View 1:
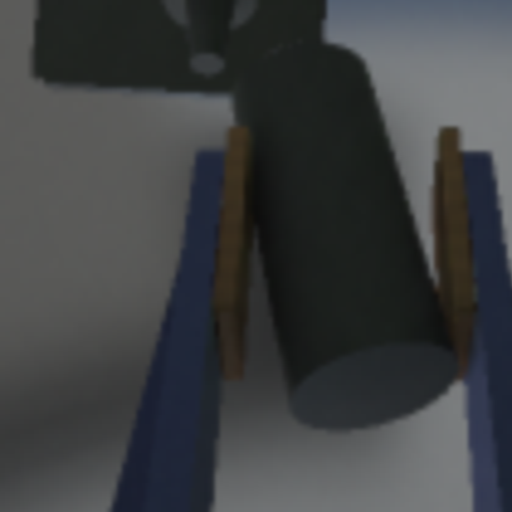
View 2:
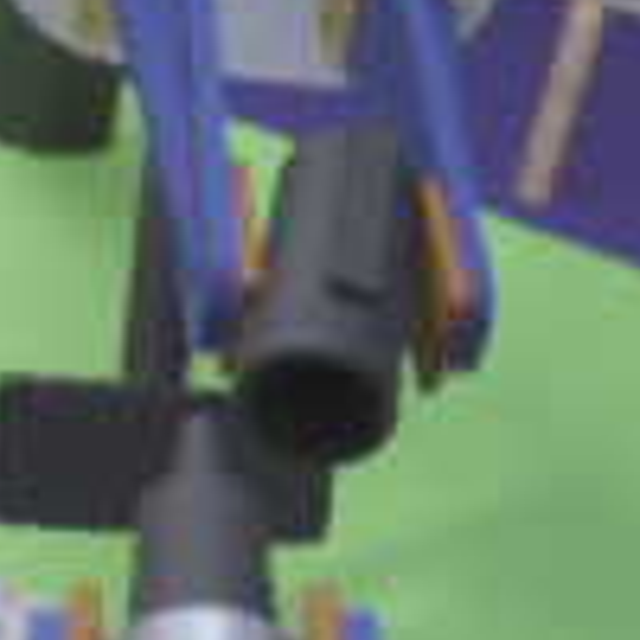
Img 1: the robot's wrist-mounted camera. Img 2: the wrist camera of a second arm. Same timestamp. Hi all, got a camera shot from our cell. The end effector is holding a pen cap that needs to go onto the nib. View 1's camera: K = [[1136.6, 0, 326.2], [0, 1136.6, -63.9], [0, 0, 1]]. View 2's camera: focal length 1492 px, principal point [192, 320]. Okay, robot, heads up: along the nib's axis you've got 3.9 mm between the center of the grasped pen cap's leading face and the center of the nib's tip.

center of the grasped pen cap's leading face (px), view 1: [300, 87]
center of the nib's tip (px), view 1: [207, 64]
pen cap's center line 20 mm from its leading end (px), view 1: [338, 241]
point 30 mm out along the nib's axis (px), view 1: [196, 305]
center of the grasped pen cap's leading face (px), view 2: [313, 411]
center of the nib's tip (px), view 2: [200, 430]
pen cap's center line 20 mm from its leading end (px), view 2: [333, 275]
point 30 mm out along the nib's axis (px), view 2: [199, 221]
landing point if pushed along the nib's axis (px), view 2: [315, 442]
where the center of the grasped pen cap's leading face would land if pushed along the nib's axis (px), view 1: [299, 61]
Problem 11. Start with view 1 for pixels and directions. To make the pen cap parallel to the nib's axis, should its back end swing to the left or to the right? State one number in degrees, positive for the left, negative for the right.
10
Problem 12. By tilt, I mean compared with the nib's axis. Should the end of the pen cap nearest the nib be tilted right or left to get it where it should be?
right
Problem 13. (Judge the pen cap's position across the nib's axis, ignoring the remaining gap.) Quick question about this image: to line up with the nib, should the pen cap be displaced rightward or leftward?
It should be displaced leftward.
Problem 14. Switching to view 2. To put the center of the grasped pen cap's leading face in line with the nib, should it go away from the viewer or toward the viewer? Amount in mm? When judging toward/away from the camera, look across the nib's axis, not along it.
toward, 2.2 mm
